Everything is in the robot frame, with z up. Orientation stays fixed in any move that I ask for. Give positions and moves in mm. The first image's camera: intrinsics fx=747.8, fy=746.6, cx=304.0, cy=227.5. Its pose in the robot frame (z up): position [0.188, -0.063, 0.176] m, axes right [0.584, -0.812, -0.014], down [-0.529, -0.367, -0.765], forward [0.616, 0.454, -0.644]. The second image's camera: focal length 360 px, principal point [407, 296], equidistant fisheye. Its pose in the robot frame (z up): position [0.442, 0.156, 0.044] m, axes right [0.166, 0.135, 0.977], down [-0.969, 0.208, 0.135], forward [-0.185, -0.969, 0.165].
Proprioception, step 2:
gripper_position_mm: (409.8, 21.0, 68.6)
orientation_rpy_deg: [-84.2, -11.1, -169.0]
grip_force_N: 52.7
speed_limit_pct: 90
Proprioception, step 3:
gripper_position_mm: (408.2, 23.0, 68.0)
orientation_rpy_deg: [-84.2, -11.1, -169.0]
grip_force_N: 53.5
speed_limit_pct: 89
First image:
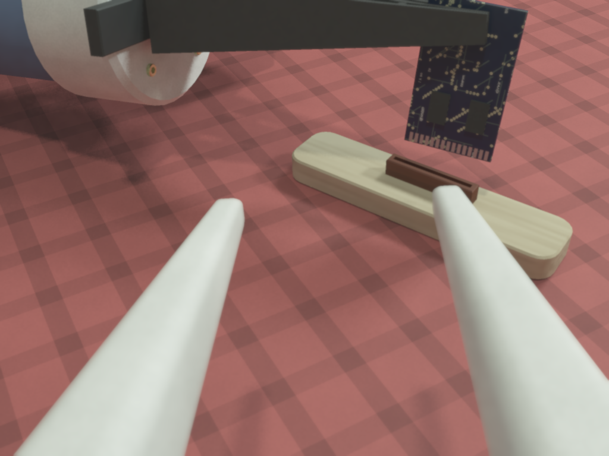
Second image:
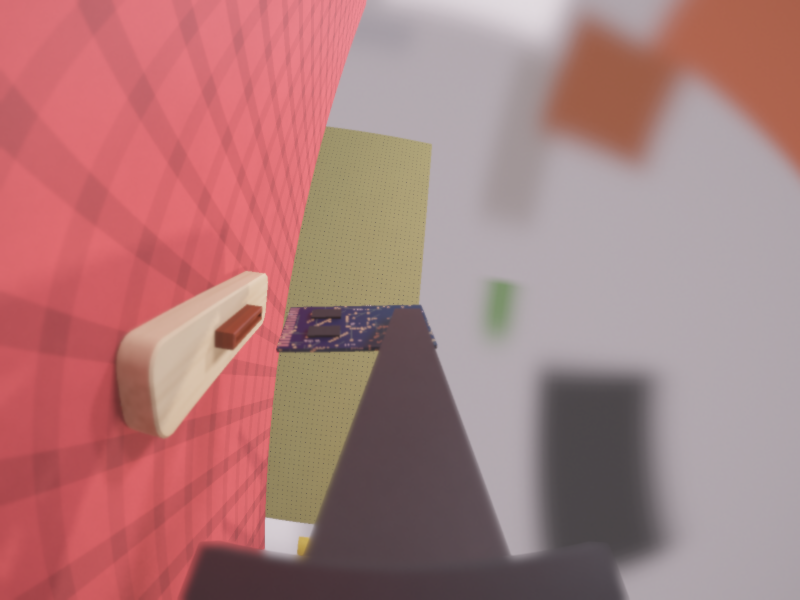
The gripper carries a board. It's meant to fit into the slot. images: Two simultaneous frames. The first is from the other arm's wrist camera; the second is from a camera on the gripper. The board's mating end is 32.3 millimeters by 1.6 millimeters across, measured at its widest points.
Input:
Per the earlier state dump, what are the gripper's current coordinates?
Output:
(408.2, 23.0, 68.0)

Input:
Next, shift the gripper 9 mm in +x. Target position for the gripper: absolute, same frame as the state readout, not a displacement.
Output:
(417.2, 23.0, 68.0)

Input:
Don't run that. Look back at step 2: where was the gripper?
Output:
(409.8, 21.0, 68.6)

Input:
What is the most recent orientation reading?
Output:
[-84.2, -11.1, -169.0]
